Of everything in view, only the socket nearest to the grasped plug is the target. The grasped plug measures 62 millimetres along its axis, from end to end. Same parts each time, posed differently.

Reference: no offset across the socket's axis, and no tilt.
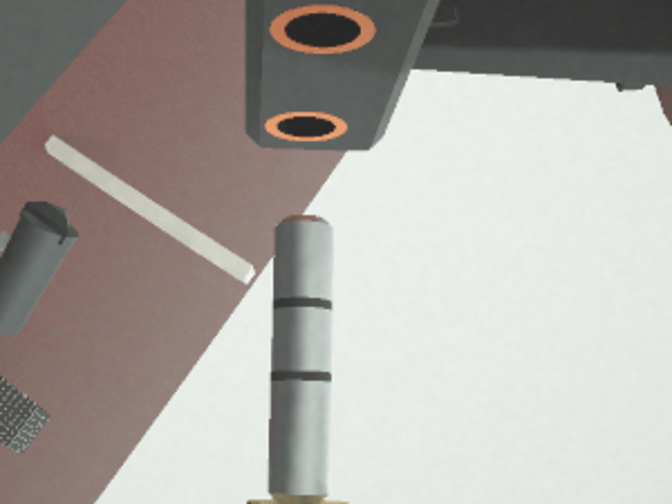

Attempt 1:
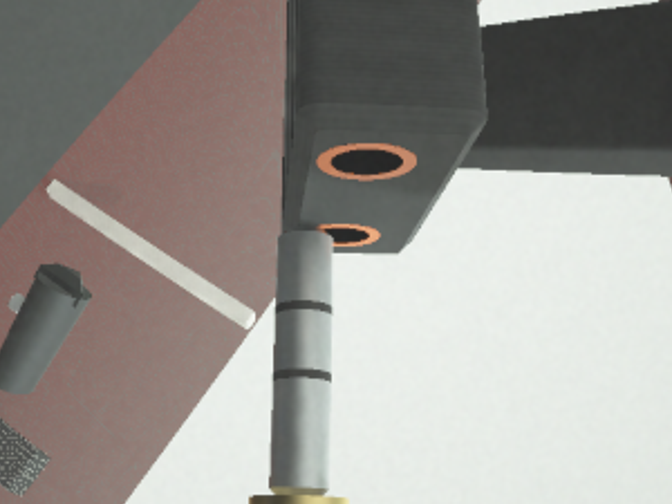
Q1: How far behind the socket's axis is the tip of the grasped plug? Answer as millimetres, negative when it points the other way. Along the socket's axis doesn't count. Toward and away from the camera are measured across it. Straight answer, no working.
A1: -2.1
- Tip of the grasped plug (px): [305, 232]
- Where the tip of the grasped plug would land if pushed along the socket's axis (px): [305, 229]
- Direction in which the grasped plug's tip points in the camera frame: [0.03, -0.90, 0.44]
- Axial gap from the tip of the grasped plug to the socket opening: 0.3 mm

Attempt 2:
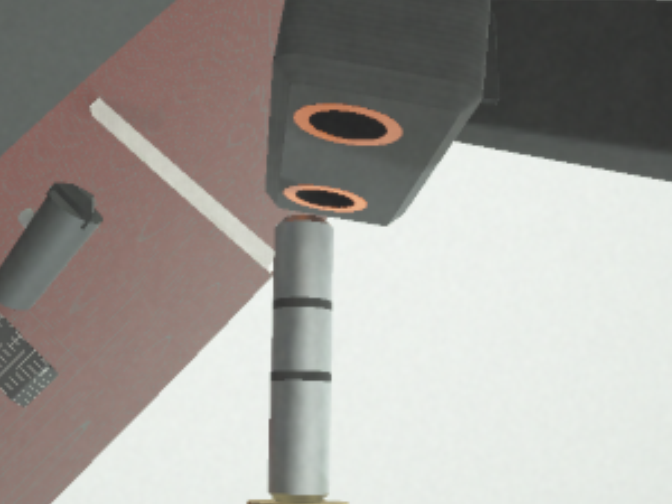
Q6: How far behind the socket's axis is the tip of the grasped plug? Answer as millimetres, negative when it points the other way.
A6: -0.4
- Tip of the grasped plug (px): [304, 219]
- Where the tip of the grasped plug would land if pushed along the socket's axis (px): [308, 194]
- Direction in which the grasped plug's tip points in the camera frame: [0.02, -0.94, 0.34]
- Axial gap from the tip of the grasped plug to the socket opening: 2.8 mm

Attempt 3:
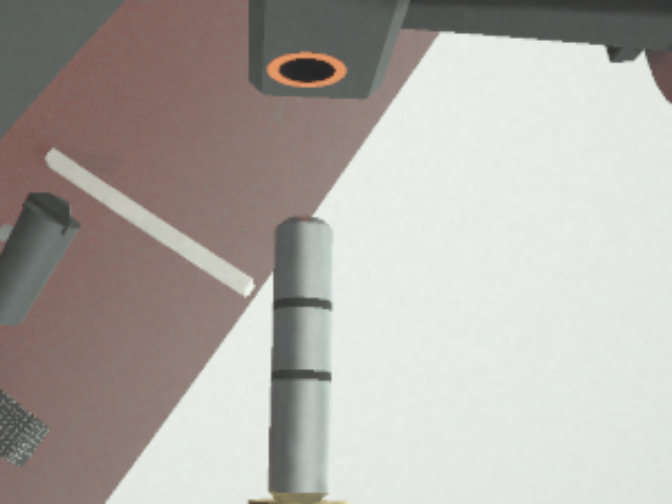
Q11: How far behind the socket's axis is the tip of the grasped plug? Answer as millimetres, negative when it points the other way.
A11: 0.0
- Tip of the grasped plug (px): [304, 221]
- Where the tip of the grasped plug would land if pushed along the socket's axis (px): [306, 70]
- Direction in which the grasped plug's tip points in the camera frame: [0.03, -0.93, 0.36]
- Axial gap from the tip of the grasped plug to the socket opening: 18.2 mm

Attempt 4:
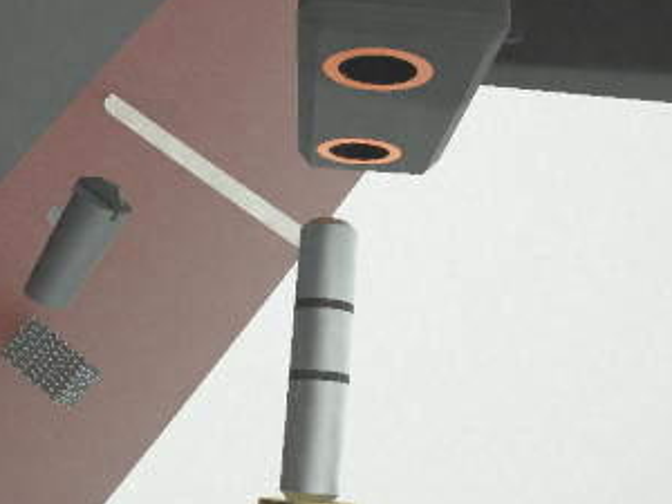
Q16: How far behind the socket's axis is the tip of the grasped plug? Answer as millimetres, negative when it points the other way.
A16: 2.7
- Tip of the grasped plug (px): [329, 223]
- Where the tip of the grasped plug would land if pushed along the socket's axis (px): [334, 157]
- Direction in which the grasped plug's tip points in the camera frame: [0.08, -0.93, 0.36]
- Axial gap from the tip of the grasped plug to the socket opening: 7.5 mm

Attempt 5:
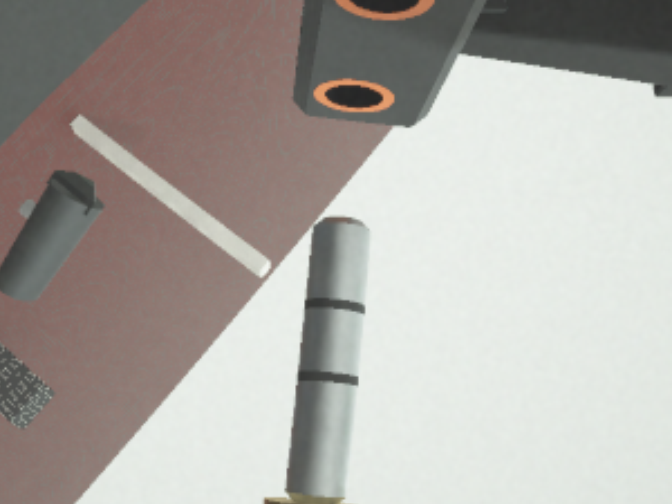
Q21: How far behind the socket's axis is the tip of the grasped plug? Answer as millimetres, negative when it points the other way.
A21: 0.0
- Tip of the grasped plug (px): [342, 221]
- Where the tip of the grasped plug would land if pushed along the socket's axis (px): [353, 96]
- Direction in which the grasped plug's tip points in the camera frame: [0.11, -0.94, 0.33]
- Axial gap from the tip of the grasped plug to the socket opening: 14.7 mm

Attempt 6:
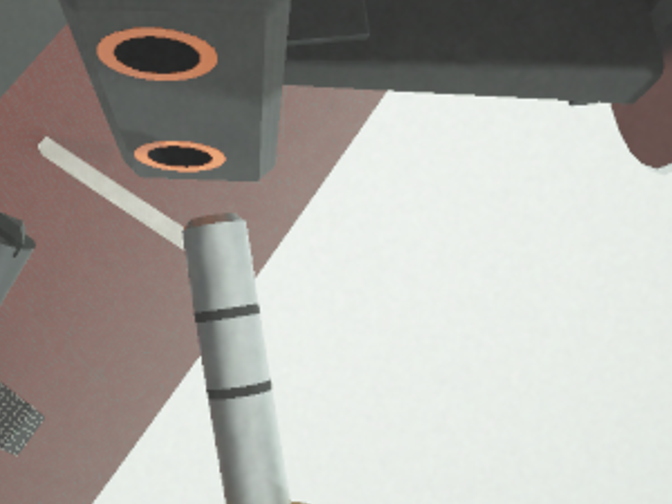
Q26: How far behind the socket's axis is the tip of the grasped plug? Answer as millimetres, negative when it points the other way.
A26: -0.7
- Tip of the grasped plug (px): [212, 216]
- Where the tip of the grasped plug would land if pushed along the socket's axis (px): [215, 156]
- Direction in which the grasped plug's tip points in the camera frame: [-0.16, -0.97, 0.17]
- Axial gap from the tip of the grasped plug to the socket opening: 6.2 mm
